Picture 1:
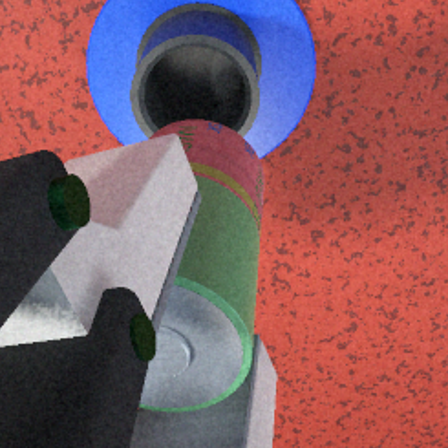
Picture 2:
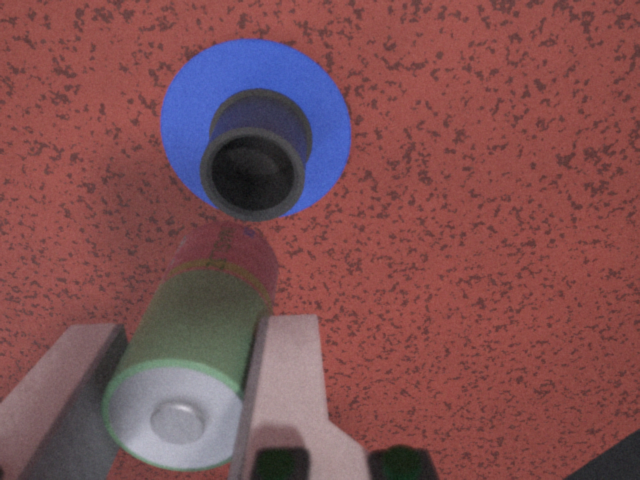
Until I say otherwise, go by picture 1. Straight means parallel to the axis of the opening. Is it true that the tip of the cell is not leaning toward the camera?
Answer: No

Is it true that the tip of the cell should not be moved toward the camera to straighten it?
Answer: Yes

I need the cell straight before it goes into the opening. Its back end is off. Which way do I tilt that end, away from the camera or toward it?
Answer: Toward the camera.

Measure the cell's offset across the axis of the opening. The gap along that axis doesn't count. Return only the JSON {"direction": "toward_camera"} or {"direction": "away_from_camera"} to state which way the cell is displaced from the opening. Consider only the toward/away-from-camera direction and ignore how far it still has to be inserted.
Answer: {"direction": "away_from_camera"}

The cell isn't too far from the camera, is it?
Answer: Yes, it is.

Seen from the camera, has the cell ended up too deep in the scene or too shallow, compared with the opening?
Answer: Too deep

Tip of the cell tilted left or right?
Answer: Right

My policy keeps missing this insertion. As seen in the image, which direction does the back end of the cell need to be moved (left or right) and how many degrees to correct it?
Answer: Right, 5 degrees

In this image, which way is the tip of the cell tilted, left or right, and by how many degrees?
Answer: Right, 5 degrees

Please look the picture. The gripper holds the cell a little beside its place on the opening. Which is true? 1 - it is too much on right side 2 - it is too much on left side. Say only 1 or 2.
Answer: 1
